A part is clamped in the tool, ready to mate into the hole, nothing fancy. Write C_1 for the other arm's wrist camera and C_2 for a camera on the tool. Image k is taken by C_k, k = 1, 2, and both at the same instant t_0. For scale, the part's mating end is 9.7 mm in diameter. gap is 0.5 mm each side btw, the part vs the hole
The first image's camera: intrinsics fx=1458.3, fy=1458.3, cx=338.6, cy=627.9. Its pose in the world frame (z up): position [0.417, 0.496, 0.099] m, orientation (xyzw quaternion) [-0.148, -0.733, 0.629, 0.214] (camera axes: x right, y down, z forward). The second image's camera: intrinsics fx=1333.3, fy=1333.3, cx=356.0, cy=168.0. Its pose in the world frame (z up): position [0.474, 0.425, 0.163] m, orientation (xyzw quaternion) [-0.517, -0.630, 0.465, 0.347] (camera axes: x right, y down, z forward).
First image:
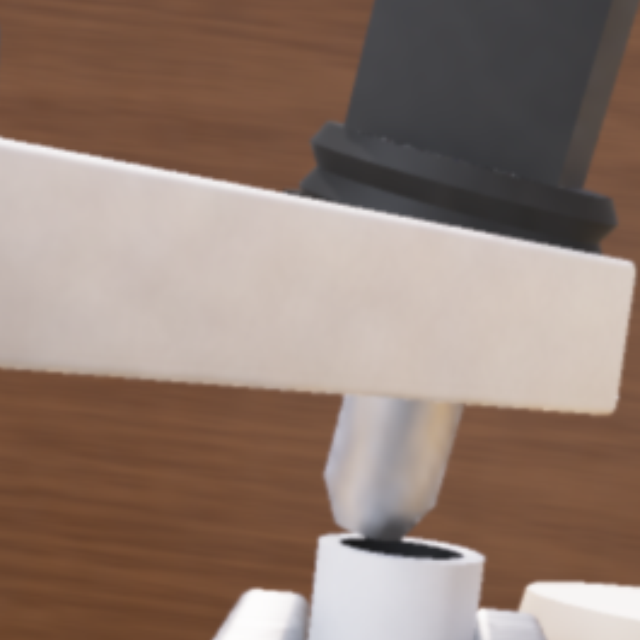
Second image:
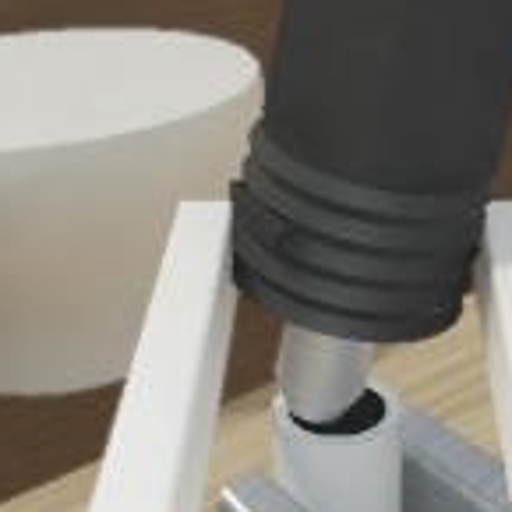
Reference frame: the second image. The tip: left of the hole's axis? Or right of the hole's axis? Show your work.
Tip at (313, 406), hole at (337, 408)
Gap along the axis ≈ 1.3 mm
Pushed straight in, it lands at (313, 416)
Its miss has a component of 23.7 px left
Scale that way ≈ 9.32 px/mm
Offset = 23.7 / 9.32 = 2.5 mm
Answer: left
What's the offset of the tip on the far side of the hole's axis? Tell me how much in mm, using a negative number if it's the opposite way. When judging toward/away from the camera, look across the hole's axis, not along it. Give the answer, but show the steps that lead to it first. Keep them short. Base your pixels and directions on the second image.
The second image: tip at (313, 406), hole at (337, 408)
The first image: tip at (369, 527), hole at (401, 548)
Let g be the gap along the axis, d the offset away from the second image's camera, and s the offset to the right in the second image
s ≈ -2.5 mm
In the second image it looks 0.3 mm out along the axis: 0.84 g + 0.54 d + 0.01 s = 0.3
In the first image it looks -2.9 mm across the axis (right is positive): 0.69 d + 0.73 s = -2.9
Solving: g = 1.4 mm, d = -1.6 mm
Answer: -1.6
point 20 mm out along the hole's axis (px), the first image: (430, 307)
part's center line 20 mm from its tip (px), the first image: (432, 295)
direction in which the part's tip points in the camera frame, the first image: [-0.25, 0.91, 0.34]
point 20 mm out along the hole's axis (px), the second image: (336, 241)
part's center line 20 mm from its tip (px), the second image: (353, 240)
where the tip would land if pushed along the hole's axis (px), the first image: (367, 543)
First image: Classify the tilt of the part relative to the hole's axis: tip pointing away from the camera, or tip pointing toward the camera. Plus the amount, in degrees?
9 degrees away
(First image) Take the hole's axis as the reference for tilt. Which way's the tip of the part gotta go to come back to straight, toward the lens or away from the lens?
Toward
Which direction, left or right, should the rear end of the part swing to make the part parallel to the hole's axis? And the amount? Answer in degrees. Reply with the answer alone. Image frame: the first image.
9 degrees left
